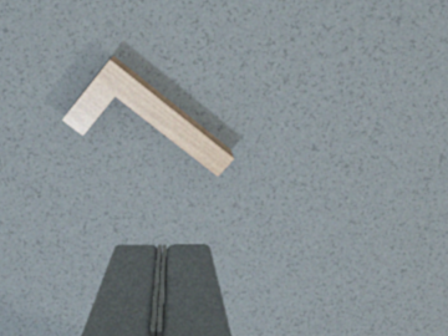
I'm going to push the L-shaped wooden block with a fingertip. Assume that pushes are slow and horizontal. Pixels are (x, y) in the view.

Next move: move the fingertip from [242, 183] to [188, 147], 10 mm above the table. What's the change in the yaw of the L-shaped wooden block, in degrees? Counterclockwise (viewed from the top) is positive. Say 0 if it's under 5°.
0
